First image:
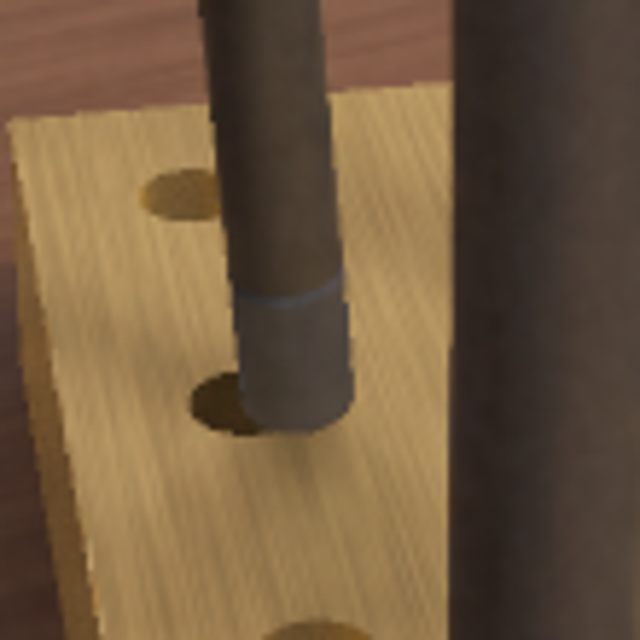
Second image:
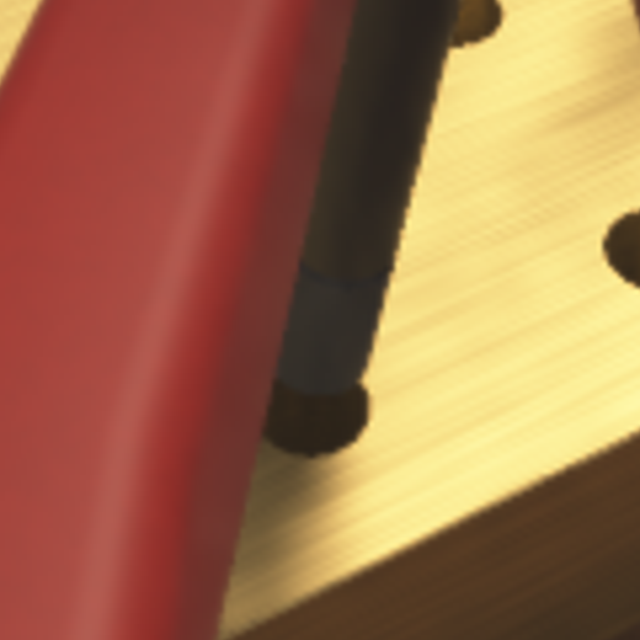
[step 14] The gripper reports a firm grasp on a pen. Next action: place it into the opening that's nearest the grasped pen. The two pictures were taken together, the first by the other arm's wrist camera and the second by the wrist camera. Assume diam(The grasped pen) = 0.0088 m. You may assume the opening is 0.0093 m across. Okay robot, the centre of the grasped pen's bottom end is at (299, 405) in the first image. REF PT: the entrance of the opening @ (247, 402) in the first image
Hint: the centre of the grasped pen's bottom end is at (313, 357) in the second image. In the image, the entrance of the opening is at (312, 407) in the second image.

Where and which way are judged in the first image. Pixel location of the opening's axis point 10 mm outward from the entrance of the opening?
(245, 291)

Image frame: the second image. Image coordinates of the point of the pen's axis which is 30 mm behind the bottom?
(378, 86)

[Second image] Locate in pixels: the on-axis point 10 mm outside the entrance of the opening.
(313, 319)

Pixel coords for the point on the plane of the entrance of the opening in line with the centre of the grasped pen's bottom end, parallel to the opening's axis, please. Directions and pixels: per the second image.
(313, 363)

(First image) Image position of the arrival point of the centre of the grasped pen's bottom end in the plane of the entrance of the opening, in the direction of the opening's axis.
(299, 412)

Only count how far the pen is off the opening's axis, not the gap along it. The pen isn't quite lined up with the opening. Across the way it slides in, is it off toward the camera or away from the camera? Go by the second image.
away

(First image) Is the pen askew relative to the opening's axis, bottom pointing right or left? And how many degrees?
Right, 3.8°

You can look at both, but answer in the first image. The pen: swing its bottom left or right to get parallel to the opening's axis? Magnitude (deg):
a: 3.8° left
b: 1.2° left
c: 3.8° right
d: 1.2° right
a
